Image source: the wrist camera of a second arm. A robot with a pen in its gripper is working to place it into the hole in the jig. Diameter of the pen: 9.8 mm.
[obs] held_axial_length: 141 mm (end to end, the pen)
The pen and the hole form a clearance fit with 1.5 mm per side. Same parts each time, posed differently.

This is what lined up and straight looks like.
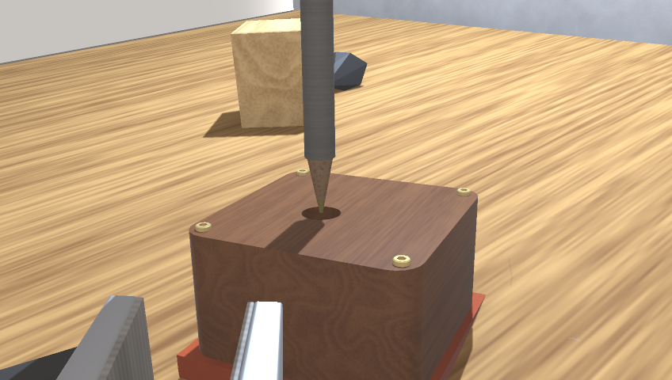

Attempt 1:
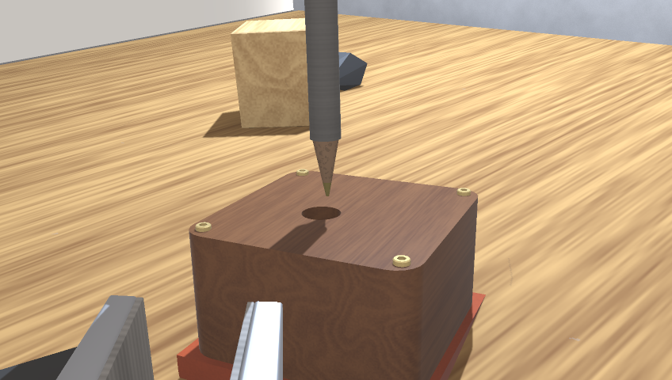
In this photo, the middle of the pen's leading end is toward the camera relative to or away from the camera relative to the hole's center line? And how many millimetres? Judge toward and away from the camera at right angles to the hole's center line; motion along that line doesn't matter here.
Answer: Toward, 1 mm
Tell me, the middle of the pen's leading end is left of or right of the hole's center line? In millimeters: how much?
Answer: Right, 2 mm
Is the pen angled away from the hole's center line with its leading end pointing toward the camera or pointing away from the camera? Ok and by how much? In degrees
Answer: Toward, 1 degree
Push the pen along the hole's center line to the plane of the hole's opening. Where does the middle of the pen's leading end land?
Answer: [327, 213]
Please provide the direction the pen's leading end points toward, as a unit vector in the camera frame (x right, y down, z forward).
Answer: [0.03, 0.96, 0.29]

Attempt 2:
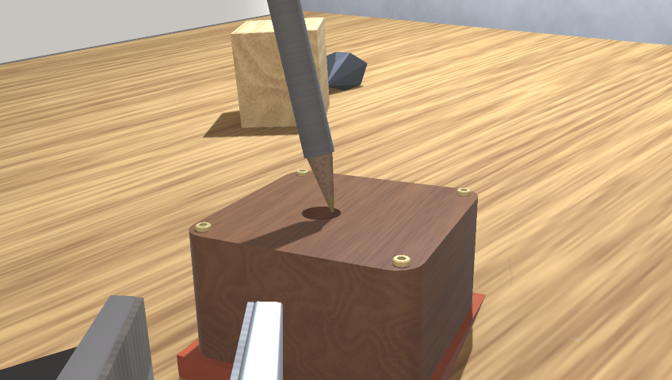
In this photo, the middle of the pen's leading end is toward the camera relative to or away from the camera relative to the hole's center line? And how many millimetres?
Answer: Toward, 4 mm
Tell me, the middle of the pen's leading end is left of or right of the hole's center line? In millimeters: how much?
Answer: Right, 4 mm
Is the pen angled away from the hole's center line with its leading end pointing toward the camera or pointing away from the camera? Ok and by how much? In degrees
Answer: Toward, 8 degrees
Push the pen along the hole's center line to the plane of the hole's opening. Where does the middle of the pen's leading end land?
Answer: [332, 216]
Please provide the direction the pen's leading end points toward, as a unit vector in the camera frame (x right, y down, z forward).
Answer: [0.22, 0.96, 0.17]

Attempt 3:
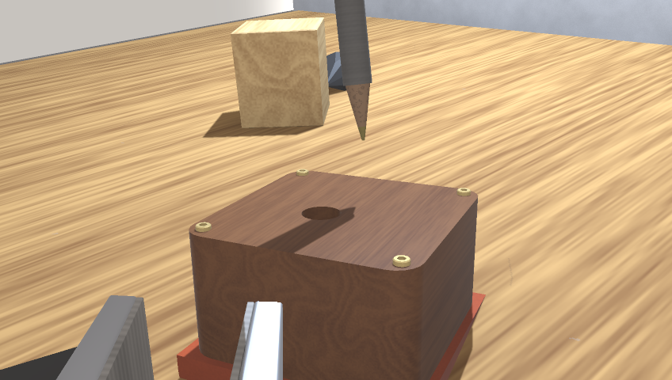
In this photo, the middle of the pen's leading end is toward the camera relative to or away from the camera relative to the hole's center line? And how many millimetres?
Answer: Away, 16 mm
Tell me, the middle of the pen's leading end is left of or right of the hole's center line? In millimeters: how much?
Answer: Right, 14 mm
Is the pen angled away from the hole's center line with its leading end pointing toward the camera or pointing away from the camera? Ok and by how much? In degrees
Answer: Toward, 8 degrees
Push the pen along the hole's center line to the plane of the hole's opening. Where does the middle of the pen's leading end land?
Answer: [363, 196]
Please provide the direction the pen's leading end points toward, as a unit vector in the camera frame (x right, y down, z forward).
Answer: [0.11, 0.98, 0.17]

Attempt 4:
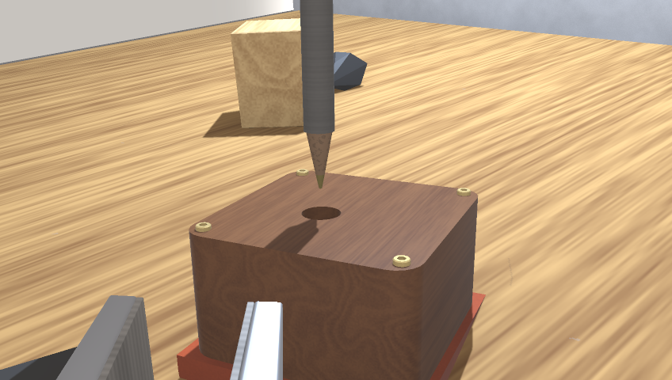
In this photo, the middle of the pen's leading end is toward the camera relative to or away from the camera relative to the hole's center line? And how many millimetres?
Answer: 0 mm
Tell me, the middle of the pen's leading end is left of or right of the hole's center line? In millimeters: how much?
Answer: 0 mm
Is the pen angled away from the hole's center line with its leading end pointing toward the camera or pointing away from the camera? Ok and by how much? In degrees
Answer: 0 degrees
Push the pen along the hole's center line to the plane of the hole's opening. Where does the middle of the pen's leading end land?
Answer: [321, 212]
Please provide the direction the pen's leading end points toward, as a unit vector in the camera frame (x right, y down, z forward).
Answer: [0.01, 0.95, 0.30]

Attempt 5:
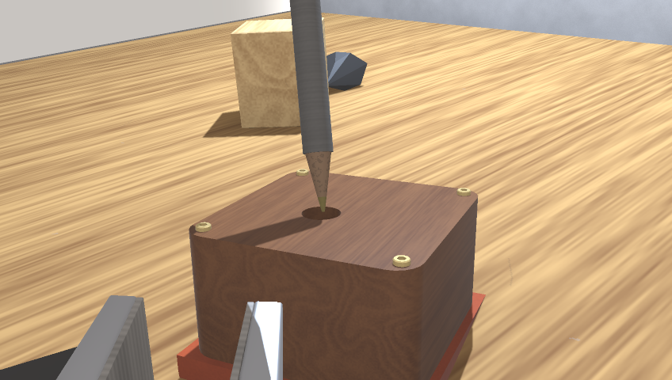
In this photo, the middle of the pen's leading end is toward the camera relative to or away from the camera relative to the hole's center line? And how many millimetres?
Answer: Toward, 3 mm
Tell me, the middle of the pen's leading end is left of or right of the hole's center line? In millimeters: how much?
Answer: Right, 1 mm
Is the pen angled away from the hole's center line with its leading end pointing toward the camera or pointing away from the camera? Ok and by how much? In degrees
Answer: Toward, 19 degrees
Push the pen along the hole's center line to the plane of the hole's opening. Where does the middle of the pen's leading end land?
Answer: [323, 216]
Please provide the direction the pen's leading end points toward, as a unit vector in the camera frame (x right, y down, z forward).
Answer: [0.09, 1.00, -0.02]

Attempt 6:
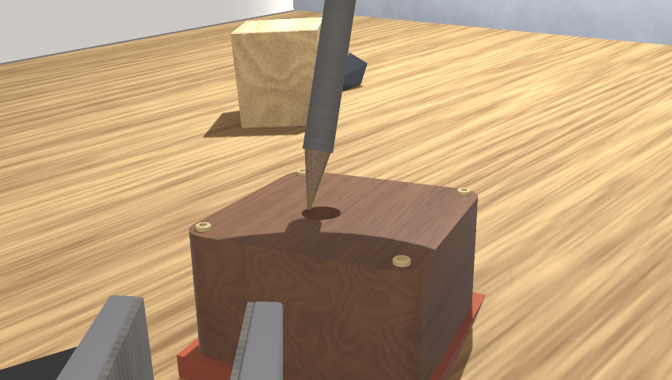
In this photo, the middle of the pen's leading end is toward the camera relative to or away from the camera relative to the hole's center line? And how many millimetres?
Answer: Toward, 3 mm
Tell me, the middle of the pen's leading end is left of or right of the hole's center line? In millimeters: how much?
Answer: Left, 4 mm
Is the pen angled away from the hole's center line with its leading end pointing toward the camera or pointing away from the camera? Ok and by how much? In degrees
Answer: Toward, 15 degrees
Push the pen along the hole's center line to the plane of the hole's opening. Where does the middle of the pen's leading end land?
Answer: [309, 216]
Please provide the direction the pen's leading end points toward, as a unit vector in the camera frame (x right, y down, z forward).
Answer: [-0.15, 0.99, 0.03]

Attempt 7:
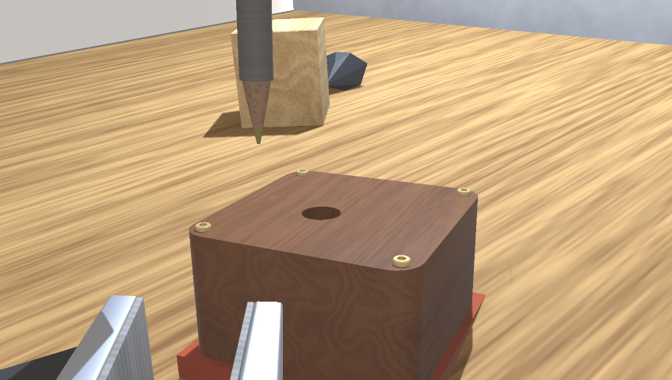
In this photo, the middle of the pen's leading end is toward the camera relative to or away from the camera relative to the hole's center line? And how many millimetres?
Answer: Toward, 11 mm
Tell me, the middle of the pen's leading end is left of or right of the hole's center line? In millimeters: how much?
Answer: Left, 19 mm
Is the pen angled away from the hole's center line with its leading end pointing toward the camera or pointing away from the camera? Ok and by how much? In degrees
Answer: 0 degrees
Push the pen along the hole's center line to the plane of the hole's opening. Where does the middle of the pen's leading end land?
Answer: [262, 227]
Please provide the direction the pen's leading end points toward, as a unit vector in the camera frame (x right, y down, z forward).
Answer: [0.00, 0.95, 0.30]
